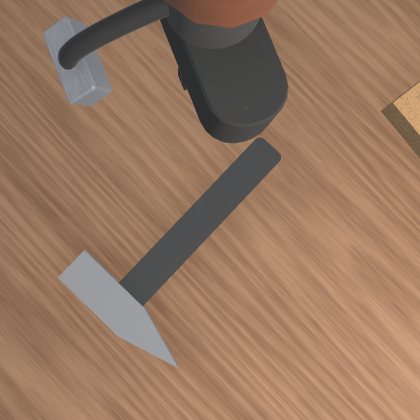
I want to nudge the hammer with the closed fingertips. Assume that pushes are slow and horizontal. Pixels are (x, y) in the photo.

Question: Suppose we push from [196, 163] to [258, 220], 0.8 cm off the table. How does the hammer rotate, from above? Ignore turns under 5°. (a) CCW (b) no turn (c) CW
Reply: c
